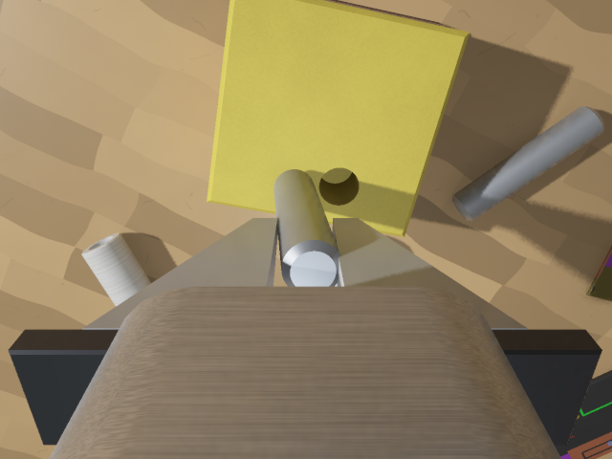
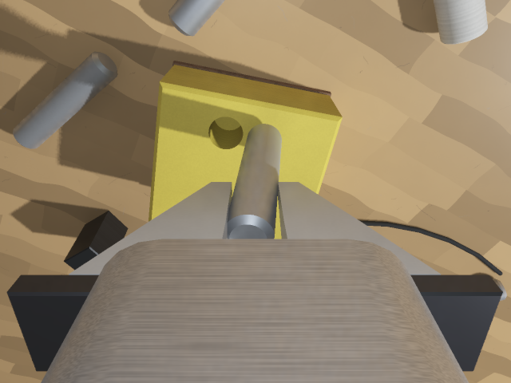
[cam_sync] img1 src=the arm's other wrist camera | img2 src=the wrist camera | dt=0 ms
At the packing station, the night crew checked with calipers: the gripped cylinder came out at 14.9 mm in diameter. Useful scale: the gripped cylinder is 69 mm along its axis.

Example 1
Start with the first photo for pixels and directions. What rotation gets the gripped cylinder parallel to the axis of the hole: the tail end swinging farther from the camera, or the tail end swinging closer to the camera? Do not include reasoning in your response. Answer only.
Farther
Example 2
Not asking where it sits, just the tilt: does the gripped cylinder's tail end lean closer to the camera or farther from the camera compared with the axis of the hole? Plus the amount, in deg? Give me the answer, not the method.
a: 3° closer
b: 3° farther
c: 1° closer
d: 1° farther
a
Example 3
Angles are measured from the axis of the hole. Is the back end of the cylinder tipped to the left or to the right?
right
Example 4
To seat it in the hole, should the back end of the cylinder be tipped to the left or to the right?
left
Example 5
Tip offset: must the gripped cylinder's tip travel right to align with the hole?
Yes
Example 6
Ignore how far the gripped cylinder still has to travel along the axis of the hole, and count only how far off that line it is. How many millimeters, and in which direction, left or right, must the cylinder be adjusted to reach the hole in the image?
16.8 mm, right
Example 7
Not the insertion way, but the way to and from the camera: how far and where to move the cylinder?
2.1 mm farther from the camera
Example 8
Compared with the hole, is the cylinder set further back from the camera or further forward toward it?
Further forward
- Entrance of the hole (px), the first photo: (339, 186)
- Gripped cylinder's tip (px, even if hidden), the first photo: (293, 187)
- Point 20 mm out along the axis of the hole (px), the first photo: (342, 207)
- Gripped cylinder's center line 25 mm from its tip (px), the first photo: (298, 210)
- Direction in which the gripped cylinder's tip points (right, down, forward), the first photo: [-0.09, -0.37, 0.92]
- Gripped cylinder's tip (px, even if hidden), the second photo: (264, 138)
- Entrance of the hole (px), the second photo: (225, 133)
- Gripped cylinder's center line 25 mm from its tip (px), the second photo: (260, 166)
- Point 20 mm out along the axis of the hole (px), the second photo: (222, 151)
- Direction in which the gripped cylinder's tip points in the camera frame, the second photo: [0.09, -0.54, 0.84]
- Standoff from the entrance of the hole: 3.2 mm
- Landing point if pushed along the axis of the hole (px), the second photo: (264, 135)
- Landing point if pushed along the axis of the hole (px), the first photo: (293, 184)
